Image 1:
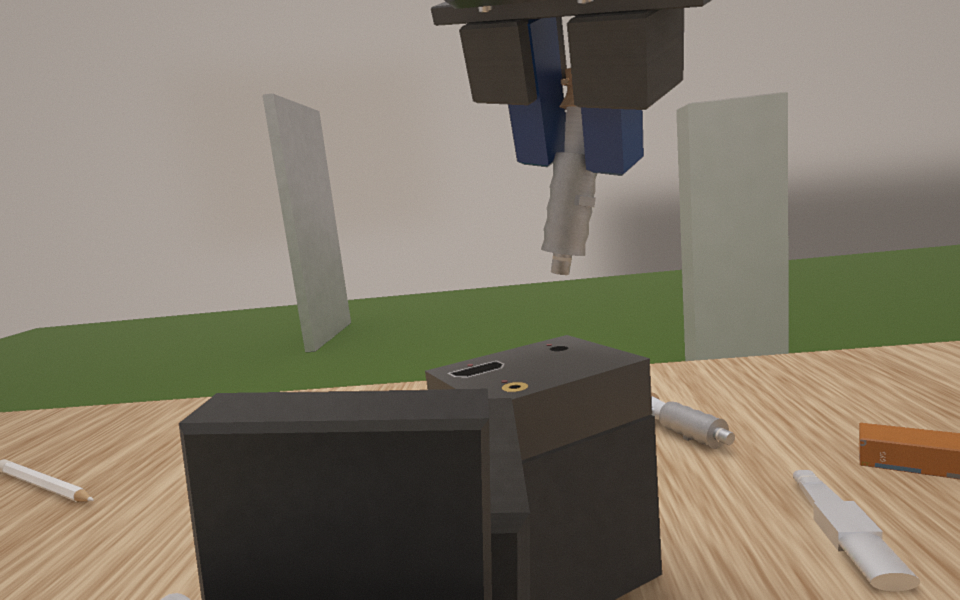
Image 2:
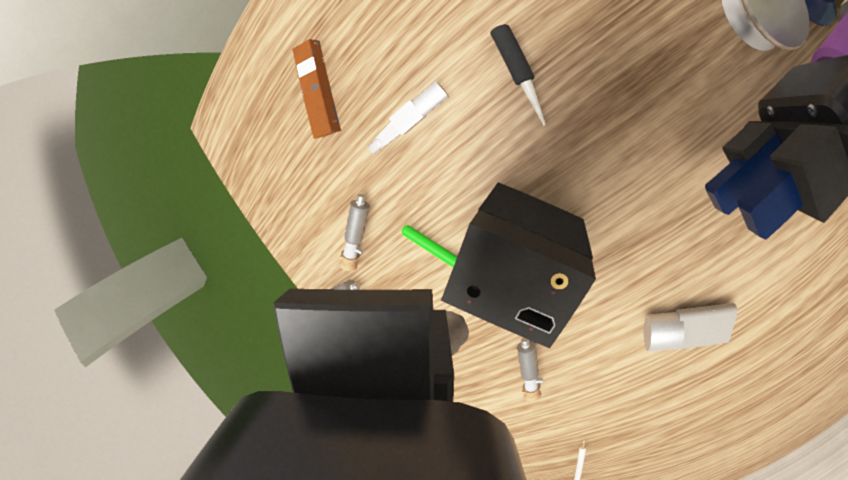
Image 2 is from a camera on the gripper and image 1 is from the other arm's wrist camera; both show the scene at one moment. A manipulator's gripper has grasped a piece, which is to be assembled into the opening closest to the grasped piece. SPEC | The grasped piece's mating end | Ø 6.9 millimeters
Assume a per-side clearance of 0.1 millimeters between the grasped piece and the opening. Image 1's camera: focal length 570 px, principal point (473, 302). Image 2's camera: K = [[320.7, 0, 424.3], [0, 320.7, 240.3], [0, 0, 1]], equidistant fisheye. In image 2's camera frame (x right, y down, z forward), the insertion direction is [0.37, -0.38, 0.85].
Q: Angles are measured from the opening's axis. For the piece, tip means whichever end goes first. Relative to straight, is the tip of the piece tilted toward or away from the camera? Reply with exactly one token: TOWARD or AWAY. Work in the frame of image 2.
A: AWAY

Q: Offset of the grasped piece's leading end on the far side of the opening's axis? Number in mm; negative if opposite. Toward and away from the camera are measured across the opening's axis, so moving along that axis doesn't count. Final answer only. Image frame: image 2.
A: -3.4

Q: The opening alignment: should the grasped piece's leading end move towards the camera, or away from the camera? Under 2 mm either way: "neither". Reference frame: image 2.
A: Away

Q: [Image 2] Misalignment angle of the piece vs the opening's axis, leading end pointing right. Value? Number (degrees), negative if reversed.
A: 11

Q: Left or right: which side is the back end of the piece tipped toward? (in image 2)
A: Left
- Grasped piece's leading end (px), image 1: (559, 273)
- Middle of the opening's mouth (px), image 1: (559, 348)
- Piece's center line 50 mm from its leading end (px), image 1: (581, 130)
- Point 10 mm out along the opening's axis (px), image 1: (556, 322)
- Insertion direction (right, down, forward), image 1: [0.10, 0.98, 0.19]
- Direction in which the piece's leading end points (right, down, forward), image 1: [-0.12, 0.97, 0.20]
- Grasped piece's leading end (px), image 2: (458, 321)
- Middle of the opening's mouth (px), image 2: (473, 291)
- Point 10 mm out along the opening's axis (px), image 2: (468, 303)
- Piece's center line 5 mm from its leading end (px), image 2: (452, 326)
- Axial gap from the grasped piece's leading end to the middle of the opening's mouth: 28.8 mm
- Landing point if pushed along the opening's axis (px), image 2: (474, 286)
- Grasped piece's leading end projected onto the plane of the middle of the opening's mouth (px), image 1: (565, 350)
